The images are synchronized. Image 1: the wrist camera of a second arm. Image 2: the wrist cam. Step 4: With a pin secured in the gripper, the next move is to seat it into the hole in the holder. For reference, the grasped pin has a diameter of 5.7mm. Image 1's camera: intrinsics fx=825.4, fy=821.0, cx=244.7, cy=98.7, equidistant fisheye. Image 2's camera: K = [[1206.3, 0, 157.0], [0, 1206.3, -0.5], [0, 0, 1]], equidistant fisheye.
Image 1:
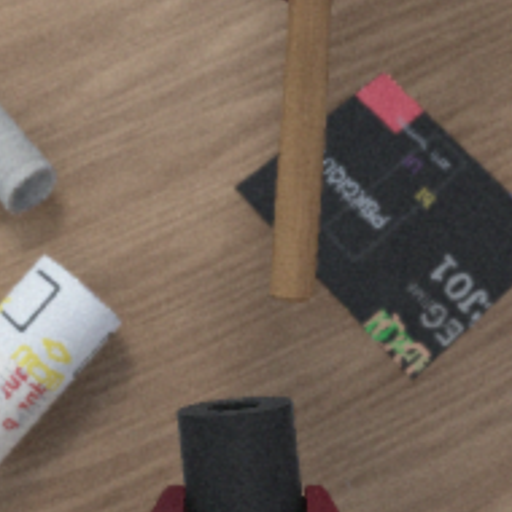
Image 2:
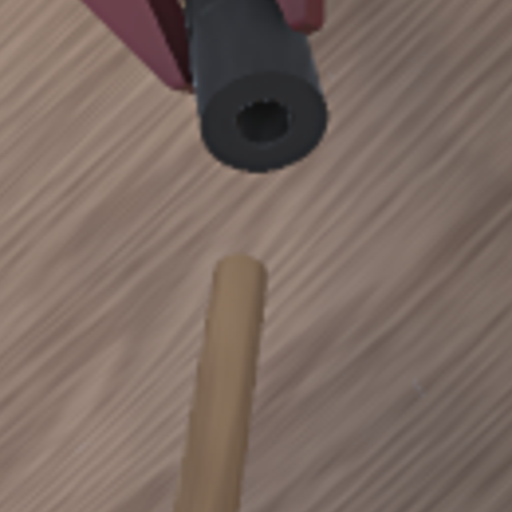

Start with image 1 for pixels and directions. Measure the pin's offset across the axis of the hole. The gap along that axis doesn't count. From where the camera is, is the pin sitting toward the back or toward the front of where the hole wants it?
back
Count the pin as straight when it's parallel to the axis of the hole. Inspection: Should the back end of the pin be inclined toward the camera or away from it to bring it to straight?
The back end should be inclined 7° away from the camera.
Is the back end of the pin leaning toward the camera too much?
Yes
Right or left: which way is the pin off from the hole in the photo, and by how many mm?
Right, 8.1 mm
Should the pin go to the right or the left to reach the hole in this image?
The left
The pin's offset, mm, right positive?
8.1 mm
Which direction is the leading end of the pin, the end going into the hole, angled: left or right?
left
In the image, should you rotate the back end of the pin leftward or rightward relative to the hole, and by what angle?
Leftward, 9°
